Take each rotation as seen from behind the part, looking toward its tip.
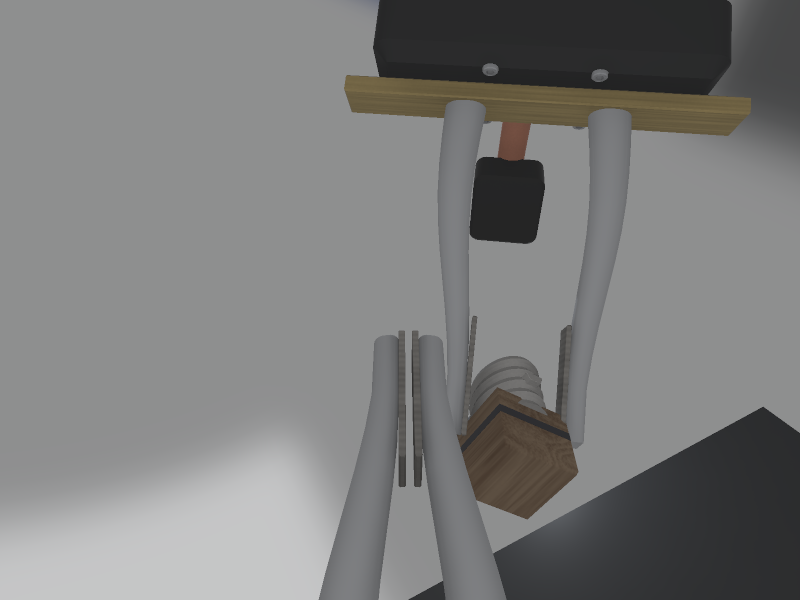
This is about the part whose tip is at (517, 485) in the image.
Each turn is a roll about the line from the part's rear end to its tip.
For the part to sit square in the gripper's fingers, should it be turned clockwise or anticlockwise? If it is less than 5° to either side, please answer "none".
clockwise
